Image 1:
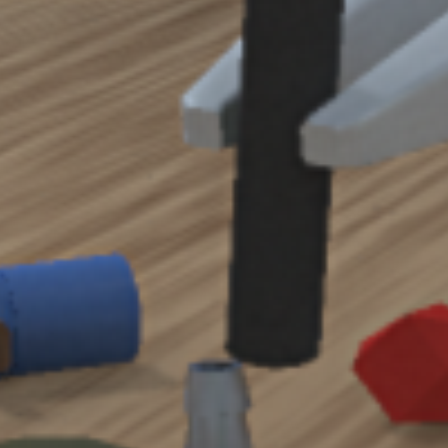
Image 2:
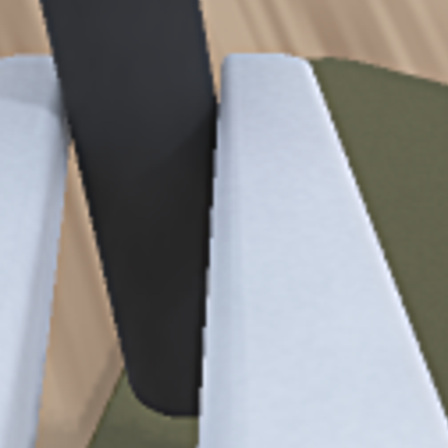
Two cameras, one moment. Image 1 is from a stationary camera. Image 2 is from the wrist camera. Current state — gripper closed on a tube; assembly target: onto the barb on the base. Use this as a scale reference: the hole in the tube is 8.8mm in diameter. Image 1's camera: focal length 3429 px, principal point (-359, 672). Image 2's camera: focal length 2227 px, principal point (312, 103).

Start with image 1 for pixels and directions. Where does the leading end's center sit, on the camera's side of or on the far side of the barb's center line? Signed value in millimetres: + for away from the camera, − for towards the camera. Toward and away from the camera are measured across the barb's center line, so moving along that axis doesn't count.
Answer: -4
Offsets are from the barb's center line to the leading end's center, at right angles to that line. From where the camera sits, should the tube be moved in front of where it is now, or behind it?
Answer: behind
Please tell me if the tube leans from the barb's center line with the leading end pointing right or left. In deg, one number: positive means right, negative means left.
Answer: -4.8
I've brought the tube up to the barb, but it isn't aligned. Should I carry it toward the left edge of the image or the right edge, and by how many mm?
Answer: The left edge, 7 mm
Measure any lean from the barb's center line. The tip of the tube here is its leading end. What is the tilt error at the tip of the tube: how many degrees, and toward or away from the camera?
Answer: 9.2° away from the camera
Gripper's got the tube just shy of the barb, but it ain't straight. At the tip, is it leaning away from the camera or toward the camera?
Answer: Away
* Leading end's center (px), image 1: (272, 352)
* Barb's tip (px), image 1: (215, 365)
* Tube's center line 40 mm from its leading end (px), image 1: (292, 24)
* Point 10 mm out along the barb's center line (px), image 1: (212, 284)
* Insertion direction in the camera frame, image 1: [0.08, 0.95, 0.29]
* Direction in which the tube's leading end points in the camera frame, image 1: [0.03, 0.89, 0.45]
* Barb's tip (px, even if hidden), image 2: (283, 373)
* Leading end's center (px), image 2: (194, 368)
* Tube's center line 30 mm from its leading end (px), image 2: (141, 104)
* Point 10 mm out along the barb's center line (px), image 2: (290, 300)
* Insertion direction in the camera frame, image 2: [-0.07, 0.69, 0.72]
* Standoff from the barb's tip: 2 mm
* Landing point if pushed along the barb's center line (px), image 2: (193, 382)
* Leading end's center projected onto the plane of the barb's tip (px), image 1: (272, 369)
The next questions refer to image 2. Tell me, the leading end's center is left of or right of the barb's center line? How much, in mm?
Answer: Left, 7 mm
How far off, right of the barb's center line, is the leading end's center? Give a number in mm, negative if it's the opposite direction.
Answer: -7
